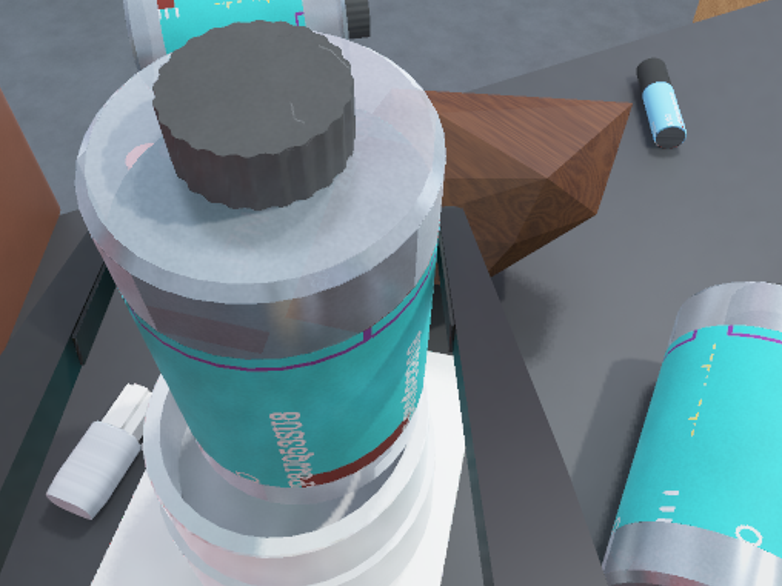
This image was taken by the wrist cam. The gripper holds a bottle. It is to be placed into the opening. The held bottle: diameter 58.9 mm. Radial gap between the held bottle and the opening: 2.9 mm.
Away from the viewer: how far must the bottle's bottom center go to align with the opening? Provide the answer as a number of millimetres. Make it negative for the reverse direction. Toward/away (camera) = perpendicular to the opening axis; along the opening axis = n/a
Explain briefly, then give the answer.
Bottom at [308, 388], opening at [288, 407]
Gap along the axis ≈ 4.7 mm
Pushed straight in, it lands at [310, 396]
Its miss has a component of 4.1 px away from the viewer
Scale that way ≈ 3.47 px/mm
Offset = 4.1 / 3.47 = 1.2 mm
Final answer: -1.2
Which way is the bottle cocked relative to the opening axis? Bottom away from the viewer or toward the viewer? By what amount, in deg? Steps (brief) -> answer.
If it were straight, the bottle would be seen about 29° from end-on
It's seen about 25° from end-on
Its top leans 29 - 25 = 4° toward the viewer, so its bottom points away from the viewer
Final answer: 4° away
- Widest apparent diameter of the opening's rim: 261 px
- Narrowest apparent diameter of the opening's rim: 226 px
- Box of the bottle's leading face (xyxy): [199, 296, 414, 497]
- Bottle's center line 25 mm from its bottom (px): [300, 342]
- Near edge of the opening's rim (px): [314, 531]
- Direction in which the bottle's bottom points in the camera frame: [-0.04, 0.63, 0.77]
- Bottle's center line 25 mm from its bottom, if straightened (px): [298, 334]
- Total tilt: 5°
